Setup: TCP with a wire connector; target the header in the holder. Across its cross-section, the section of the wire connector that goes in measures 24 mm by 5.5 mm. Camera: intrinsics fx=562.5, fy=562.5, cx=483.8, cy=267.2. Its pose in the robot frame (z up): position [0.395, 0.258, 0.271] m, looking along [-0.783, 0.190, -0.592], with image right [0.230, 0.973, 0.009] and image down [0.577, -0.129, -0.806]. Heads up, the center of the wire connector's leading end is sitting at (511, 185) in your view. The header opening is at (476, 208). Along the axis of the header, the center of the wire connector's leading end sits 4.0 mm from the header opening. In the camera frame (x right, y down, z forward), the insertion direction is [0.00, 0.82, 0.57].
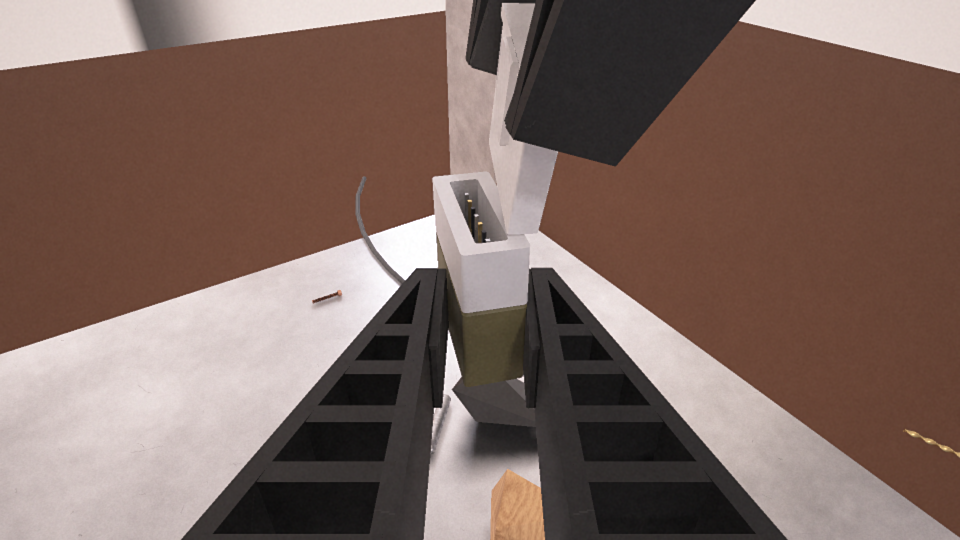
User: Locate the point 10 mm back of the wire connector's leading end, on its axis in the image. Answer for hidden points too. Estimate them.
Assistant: (519, 142)
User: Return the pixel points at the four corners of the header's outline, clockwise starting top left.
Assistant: (449, 181), (477, 178), (509, 239), (475, 244)
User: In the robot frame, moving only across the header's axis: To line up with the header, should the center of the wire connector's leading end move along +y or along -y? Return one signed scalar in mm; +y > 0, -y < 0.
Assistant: -6.6
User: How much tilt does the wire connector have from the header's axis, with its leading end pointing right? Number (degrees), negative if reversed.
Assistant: -5
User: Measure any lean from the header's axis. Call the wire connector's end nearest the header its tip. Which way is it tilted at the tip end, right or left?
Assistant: left
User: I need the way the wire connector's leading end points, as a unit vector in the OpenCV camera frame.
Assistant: [-0.09, 0.60, 0.79]
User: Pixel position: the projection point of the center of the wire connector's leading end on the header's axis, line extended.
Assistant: (476, 188)
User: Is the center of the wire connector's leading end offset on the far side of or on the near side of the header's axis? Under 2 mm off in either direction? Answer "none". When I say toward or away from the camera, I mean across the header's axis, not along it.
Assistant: none
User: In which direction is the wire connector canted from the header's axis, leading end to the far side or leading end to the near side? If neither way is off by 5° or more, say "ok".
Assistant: far side
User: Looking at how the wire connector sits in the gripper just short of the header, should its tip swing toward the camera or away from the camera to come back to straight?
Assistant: Its tip should swing 18° toward the camera.
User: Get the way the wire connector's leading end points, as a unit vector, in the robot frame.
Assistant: [-0.30, -0.01, -0.96]
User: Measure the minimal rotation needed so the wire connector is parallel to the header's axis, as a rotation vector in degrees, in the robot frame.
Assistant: [1, -19, 0]
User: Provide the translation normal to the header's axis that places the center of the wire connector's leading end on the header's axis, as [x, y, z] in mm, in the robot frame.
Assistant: [-0.2, -6.6, 0.0]
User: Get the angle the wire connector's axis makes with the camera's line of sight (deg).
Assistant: 46°
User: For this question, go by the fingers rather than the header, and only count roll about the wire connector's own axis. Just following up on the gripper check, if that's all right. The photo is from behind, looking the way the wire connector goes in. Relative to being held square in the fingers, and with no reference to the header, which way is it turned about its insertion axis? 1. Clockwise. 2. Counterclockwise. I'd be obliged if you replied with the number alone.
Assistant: 1
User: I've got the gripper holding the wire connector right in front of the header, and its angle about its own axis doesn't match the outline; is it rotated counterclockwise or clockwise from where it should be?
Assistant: It's rotated 5° clockwise from where it should be.
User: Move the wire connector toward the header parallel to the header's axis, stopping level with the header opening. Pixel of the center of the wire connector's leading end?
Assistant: (511, 204)
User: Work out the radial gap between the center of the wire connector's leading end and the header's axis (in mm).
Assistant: 6.6 mm
